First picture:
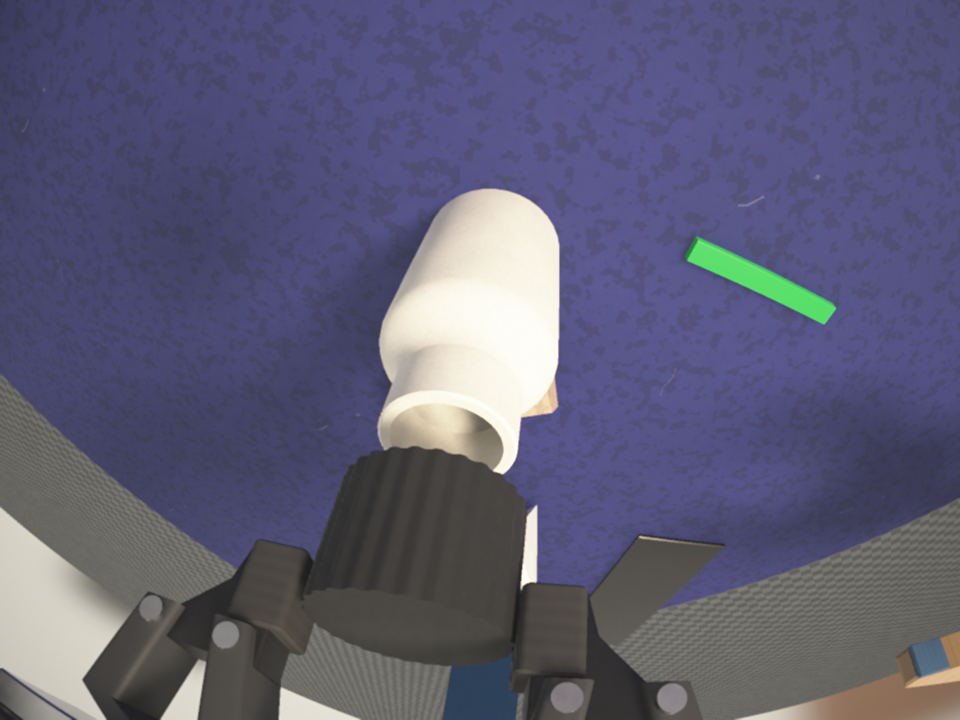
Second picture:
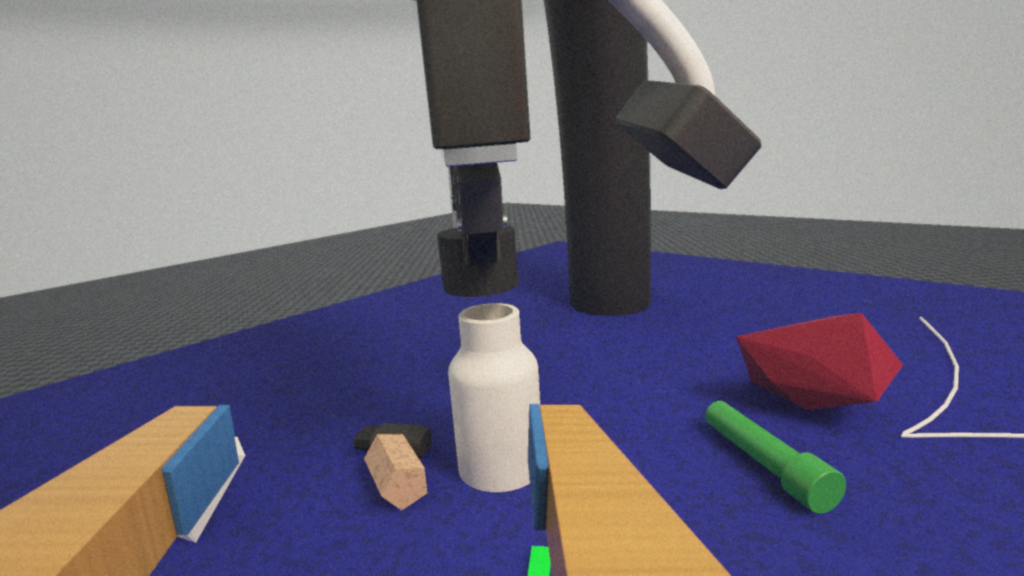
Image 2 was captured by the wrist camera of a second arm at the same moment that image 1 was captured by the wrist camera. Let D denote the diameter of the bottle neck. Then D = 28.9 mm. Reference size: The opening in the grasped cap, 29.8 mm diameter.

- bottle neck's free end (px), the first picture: [445, 445]
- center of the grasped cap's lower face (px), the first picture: [433, 506]
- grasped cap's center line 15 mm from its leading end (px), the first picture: [418, 576]
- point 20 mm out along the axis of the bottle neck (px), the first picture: [426, 528]
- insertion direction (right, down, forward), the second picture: [0.07, 0.96, 0.27]
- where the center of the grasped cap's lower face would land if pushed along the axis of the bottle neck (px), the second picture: [483, 312]
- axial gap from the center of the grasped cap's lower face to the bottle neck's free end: 13.4 mm
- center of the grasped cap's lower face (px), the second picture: [481, 285]
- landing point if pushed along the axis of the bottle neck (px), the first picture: [445, 453]
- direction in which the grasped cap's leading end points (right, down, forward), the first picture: [0.12, -0.64, 0.76]
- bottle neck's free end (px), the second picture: [488, 312]

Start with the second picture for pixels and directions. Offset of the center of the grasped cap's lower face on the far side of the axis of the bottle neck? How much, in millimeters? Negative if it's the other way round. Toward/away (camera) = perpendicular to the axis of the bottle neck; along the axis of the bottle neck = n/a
-0.1

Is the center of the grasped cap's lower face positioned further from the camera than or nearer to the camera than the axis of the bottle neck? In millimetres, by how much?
nearer, 0.1 mm

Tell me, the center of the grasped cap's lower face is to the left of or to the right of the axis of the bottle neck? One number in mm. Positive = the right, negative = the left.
-2.6

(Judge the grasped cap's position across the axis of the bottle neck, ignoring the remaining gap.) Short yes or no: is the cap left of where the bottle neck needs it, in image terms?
Yes

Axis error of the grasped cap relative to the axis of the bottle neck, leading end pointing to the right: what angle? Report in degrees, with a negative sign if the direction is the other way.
1

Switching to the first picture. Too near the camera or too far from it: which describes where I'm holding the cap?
Too far from it.

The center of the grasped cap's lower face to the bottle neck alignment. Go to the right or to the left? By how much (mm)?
left, 0.4 mm
